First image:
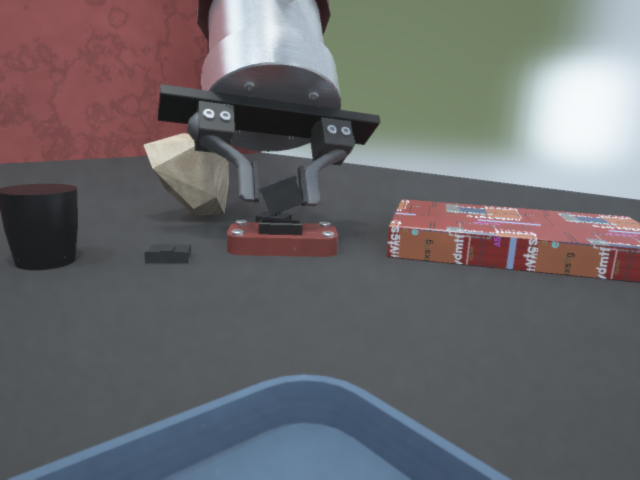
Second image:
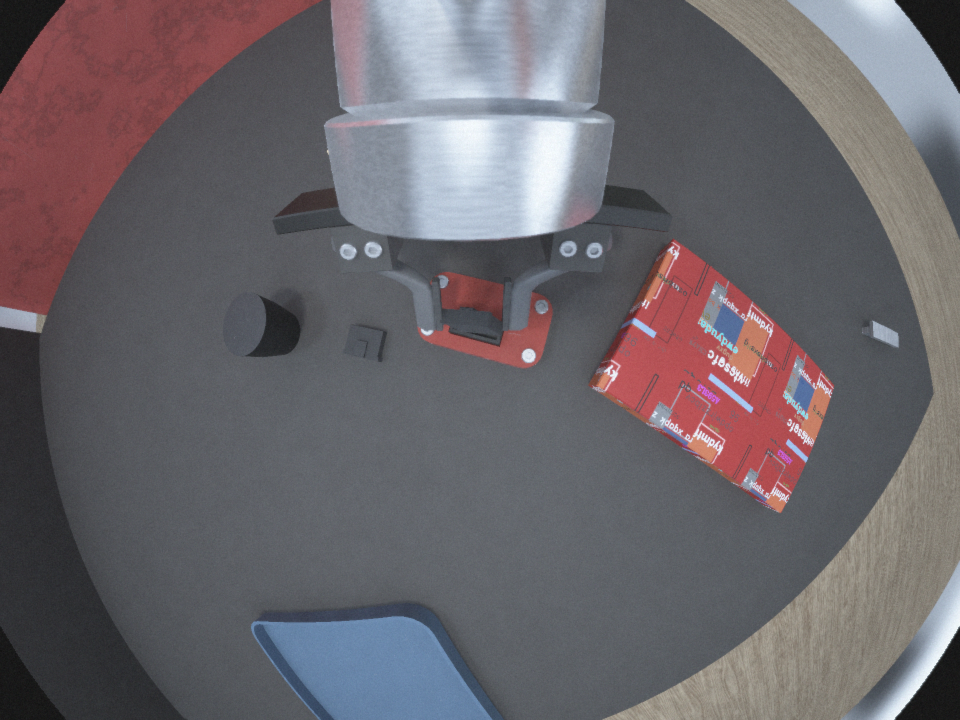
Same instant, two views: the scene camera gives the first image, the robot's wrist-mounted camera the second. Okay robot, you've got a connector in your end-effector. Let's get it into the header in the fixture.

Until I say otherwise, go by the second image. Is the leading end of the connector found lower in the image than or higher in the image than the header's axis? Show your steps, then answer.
Leading end at (481, 327), header at (476, 327)
Gap along the axis ≈ 6.8 mm
Pushed straight in, it lands at (483, 330)
Its miss has a component of 2.5 px toward the bottom of the picture
Scale that way ≈ 2.4 px/mm
Offset = 2.5 / 2.4 = 1.0 mm
Answer: Lower
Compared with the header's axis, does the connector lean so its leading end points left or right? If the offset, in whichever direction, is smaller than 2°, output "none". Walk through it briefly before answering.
Leading end at (481, 327)
10 mm back along its center line: (469, 320)
If it were straight, that would be at (479, 322)
The difference has a component of 9.5 px left
At about 2.74 px/mm, that's 9.5 / 2.74 = 3.5 mm
Its top leans asin(3.5 / 10) = 20° that way, so its leading end points right
Answer: Right
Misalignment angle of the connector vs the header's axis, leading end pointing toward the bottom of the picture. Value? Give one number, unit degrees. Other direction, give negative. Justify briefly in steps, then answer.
Leading end at (481, 327)
10 mm back along its center line: (469, 320)
If it were straight, that would be at (479, 322)
The difference has a component of 2.6 px toward the top of the picture
At about 2.7 px/mm, that's 2.6 / 2.7 = 1.0 mm
Its top leans asin(1.0 / 10) = 6° that way, so its leading end points toward the bottom of the picture
Answer: +6
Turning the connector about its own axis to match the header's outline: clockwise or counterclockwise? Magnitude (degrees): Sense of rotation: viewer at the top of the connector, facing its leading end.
Clockwise, 5°
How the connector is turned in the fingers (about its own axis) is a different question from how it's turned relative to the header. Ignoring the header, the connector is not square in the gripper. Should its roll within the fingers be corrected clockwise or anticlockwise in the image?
Anticlockwise
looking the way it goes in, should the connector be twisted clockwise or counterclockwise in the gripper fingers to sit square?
counterclockwise
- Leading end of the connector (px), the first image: (286, 208)
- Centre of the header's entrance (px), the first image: (280, 221)
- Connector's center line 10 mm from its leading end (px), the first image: (279, 190)
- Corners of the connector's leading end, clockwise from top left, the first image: (269, 214), (303, 201), (304, 203), (270, 215)
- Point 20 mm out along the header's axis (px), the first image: (281, 182)
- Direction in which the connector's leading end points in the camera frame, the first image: [0.32, 0.91, 0.26]
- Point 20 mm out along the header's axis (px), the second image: (470, 318)
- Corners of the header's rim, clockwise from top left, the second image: (456, 315), (500, 326), (496, 340), (452, 328)
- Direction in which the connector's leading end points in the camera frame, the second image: [0.43, 0.16, 0.89]
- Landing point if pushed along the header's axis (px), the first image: (286, 221)
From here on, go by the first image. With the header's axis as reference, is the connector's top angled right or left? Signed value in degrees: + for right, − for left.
-21
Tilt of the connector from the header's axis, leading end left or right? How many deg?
Right, 21°
